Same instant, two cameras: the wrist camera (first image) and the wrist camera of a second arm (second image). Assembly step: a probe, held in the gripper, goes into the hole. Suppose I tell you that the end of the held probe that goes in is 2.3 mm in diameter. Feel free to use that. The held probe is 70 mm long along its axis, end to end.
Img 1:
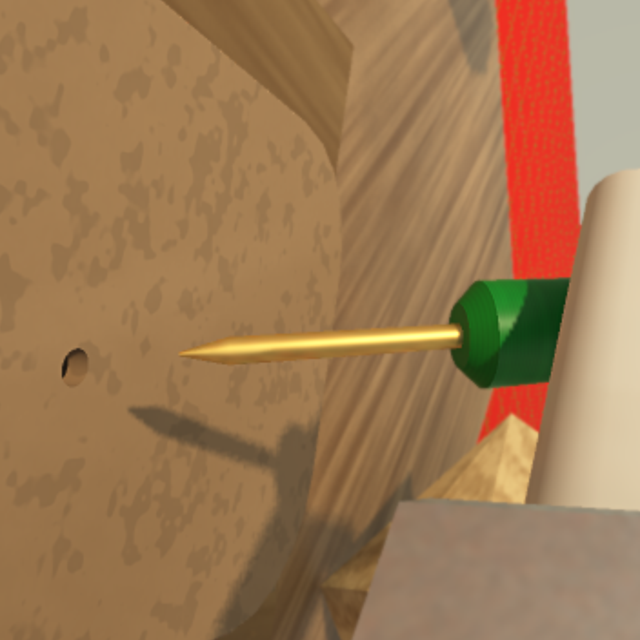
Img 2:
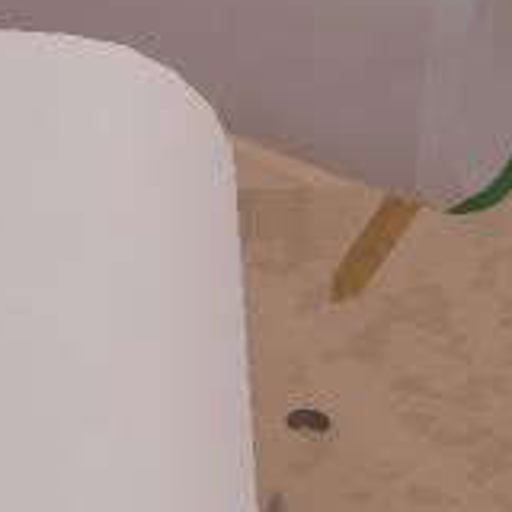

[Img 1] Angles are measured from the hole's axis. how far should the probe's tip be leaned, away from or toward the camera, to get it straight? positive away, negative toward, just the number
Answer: +32°
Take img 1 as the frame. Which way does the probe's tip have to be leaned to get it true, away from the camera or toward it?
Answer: Away
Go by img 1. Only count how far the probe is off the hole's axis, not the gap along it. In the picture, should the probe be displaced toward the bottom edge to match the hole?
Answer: Yes
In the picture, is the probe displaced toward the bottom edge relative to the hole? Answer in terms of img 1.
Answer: No
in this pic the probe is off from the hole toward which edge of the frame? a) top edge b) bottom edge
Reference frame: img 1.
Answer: a
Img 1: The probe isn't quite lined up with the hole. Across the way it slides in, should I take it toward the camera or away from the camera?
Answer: away
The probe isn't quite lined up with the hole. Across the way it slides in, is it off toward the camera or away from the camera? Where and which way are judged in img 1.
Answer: toward
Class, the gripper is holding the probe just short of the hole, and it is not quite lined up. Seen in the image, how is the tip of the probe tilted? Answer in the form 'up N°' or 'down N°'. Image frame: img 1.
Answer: down 9°
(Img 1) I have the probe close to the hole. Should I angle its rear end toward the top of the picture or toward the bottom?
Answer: Bottom
